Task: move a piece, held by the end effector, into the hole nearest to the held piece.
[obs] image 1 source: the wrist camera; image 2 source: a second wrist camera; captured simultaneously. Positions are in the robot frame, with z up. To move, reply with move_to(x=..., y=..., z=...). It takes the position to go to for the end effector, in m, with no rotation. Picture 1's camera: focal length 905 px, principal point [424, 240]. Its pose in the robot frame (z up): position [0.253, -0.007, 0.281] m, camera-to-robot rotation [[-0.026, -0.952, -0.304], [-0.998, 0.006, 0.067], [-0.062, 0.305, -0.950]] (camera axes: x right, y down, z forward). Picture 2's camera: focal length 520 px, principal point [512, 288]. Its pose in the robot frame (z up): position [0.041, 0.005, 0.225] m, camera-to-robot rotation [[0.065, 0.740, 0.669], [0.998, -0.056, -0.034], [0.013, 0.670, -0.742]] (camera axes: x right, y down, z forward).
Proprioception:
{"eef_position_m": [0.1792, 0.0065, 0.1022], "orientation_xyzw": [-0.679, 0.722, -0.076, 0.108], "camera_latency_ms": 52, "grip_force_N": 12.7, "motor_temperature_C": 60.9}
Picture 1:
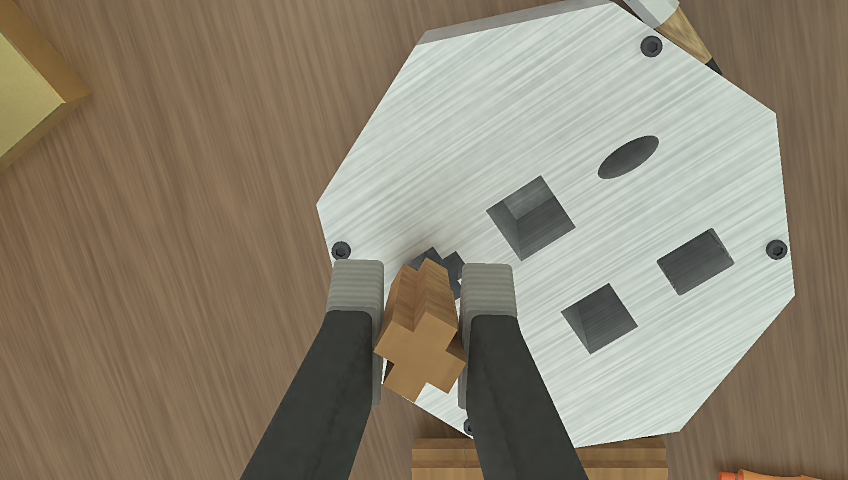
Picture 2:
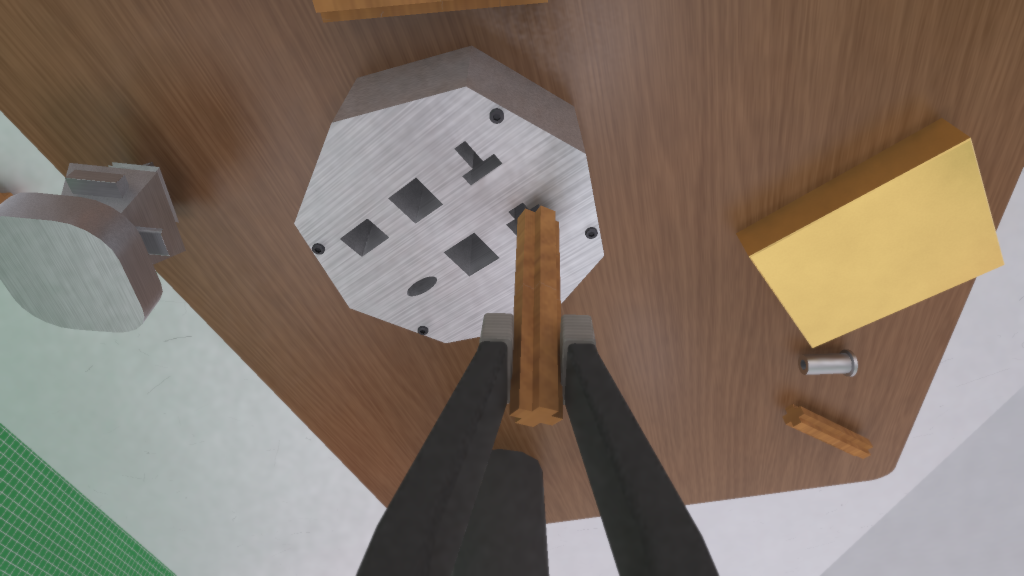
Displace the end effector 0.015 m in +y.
move_to(x=0.1792, y=0.0215, z=0.1022)
